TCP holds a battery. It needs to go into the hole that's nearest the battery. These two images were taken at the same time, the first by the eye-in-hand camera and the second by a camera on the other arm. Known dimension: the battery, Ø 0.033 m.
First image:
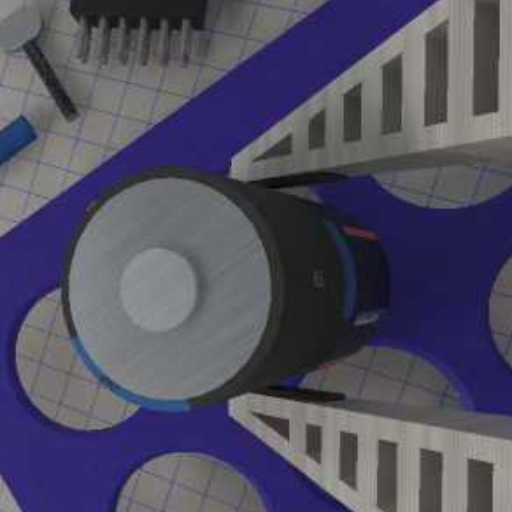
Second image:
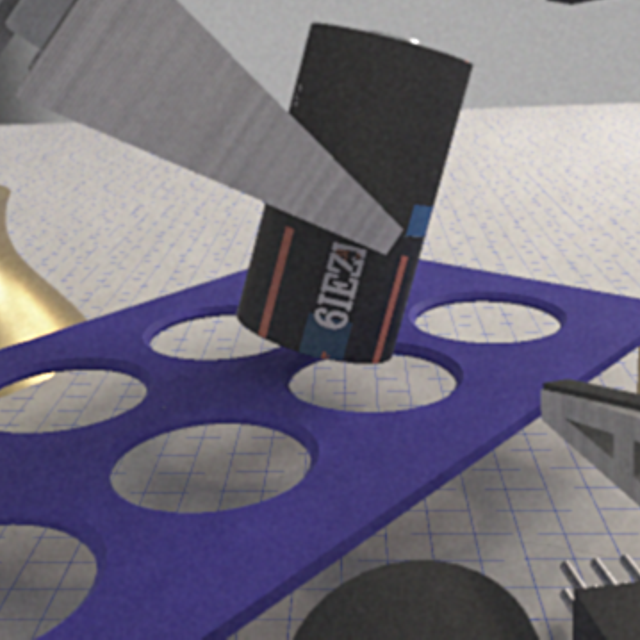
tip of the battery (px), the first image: [301, 285]
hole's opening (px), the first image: [252, 248]
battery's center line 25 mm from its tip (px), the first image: [256, 286]
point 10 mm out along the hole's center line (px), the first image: [250, 246]
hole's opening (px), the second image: [371, 373]
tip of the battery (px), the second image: [313, 335]
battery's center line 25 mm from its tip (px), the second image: [345, 218]
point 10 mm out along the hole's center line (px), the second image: [370, 325]
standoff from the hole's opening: 6.6 mm
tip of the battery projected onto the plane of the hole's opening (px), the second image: [315, 365]
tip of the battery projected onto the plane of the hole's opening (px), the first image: [300, 285]
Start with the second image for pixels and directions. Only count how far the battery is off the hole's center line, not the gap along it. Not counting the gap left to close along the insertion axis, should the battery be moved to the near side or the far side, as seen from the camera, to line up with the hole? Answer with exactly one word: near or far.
near
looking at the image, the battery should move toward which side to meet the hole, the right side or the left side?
the right side
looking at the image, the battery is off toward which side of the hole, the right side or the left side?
the left side
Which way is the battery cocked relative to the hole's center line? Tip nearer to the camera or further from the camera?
nearer
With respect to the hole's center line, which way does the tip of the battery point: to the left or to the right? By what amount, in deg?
16.7° left
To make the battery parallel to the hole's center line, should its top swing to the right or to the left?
left
